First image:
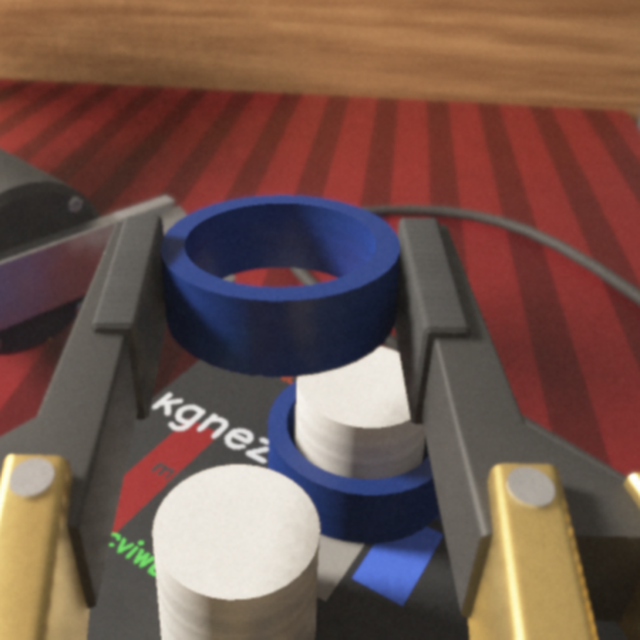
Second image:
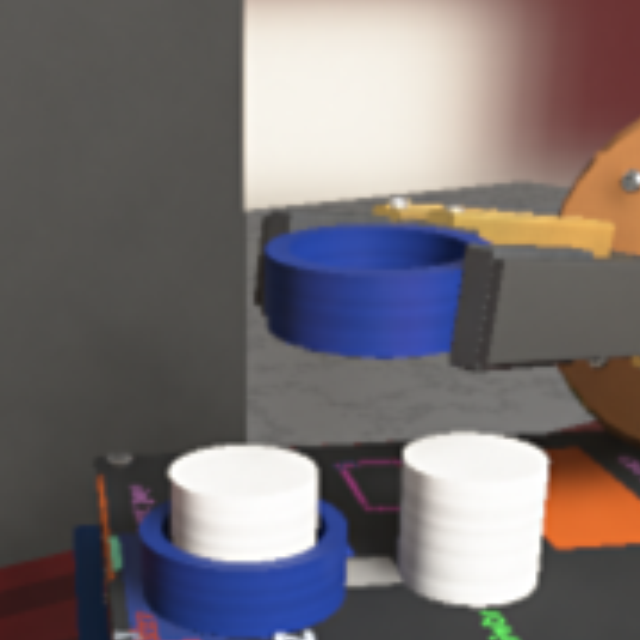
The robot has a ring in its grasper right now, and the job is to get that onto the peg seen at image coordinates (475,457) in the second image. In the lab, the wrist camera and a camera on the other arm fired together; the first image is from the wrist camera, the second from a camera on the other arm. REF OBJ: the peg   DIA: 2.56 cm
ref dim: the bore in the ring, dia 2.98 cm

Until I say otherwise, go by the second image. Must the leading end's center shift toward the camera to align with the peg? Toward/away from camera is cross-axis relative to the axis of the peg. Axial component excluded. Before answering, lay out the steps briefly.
The second image: leading end at (377, 325), peg at (475, 457)
The first image: leading end at (280, 310), peg at (236, 525)
Let g be the gap along the axis, d the offset away from the second image's camera, and s the offset to the right in the second image
s ≈ -17.9 mm
In the second image it looks 20.6 mm out along the axis: 0.94 g + 0.34 d + 0.01 s = 20.6
In the first image it looks 32.2 mm out along the axis: 0.67 g - 0.6 d - 0.43 s = 32.2
Solving: g = 26.3 mm, d = -11.5 mm
Answer: No

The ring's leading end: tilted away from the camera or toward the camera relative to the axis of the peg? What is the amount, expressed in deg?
Away, 2 deg

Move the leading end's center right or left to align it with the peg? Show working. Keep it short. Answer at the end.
Leading end at (377, 325), peg at (475, 457)
Gap along the axis ≈ 26.3 mm
Pushed straight on, it lands at (371, 474)
Its miss has a component of 102.0 px left
Scale that way ≈ 5.7 px/mm
Offset = 102.0 / 5.7 = 17.9 mm
Answer: Right

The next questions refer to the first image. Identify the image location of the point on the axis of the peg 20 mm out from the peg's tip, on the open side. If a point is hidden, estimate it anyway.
(234, 424)

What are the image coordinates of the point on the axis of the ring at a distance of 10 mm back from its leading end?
(279, 255)

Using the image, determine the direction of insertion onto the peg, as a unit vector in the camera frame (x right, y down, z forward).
[0.00, 0.90, 0.43]

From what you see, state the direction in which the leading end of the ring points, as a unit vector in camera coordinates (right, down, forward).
[0.02, 0.91, 0.40]

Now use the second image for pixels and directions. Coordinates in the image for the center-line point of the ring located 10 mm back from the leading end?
(379, 264)

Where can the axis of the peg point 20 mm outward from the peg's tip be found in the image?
(483, 348)

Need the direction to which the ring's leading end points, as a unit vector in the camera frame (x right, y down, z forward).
[0.01, 0.90, 0.43]

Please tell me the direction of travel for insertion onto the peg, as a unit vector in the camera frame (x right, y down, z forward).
[0.00, 0.92, 0.39]

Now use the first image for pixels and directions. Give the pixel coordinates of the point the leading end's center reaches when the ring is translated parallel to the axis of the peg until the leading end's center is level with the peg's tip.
(278, 435)
